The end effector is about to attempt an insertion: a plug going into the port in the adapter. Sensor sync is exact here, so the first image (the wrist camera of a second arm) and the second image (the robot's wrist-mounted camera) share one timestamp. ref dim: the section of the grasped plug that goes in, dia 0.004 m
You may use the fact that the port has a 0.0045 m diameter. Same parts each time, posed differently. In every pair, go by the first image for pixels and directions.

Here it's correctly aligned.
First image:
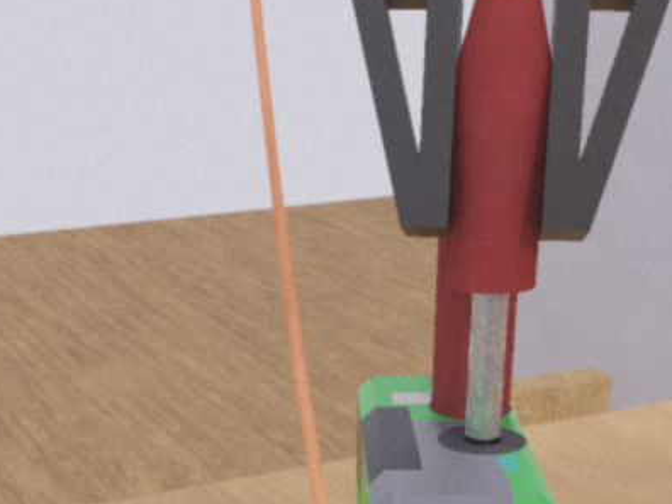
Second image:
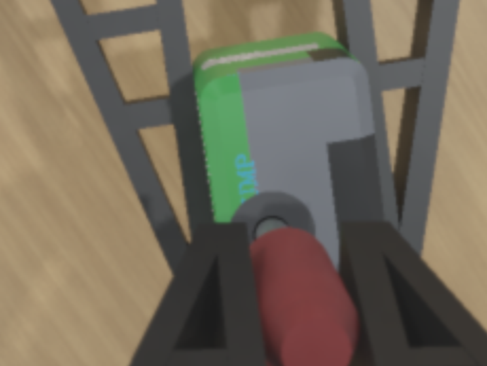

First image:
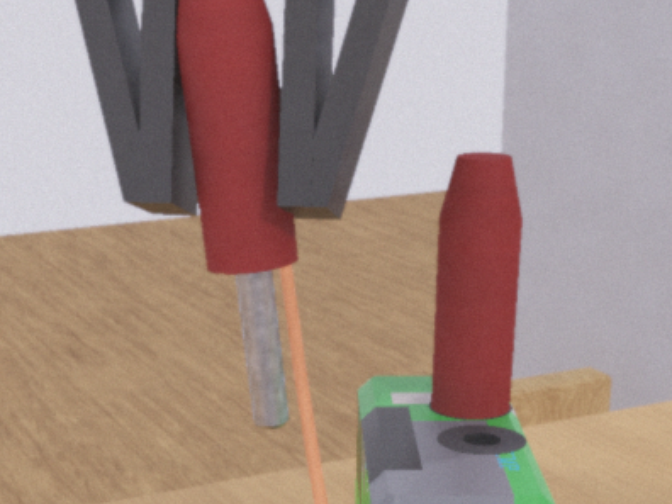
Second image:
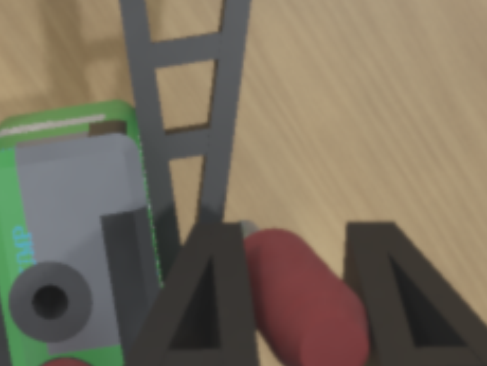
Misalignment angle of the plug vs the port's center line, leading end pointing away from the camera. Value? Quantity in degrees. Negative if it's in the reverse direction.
0
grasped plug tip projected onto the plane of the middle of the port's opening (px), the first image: [272, 456]
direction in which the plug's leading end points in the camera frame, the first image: [0.10, 0.90, 0.42]
